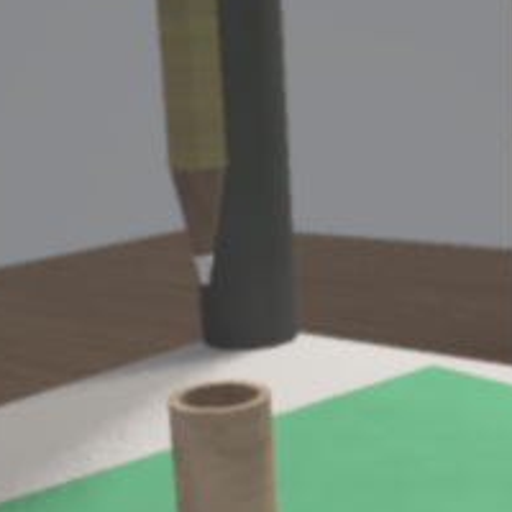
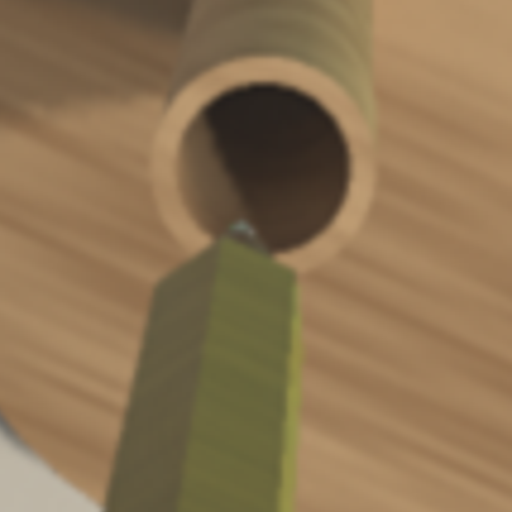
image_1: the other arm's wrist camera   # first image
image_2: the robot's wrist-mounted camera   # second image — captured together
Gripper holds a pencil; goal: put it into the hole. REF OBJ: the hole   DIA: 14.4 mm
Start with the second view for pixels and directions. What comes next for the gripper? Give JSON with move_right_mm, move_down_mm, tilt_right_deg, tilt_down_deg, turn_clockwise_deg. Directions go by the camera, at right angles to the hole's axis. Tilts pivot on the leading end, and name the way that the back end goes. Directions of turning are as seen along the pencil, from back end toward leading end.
{"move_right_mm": 0.9, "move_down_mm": 0.8, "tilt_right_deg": 0, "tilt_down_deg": 0, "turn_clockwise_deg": 0}
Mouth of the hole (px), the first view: x=219, y=395
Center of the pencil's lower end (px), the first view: x=205, y=283
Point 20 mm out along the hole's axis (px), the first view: x=212, y=285
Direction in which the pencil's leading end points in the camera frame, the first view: [0.05, 0.98, 0.19]
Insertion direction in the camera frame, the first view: [0.05, 0.98, 0.19]
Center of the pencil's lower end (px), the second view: x=241, y=230
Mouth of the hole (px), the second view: x=263, y=168
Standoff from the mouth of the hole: 20.6 mm
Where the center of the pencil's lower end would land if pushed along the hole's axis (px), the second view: x=252, y=159
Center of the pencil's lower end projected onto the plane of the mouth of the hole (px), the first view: x=213, y=396
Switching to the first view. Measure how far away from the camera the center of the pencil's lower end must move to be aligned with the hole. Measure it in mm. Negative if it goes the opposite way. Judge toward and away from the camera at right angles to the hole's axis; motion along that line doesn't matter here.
0.4
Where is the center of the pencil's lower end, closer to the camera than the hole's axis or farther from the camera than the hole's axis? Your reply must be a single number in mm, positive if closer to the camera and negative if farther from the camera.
0.4
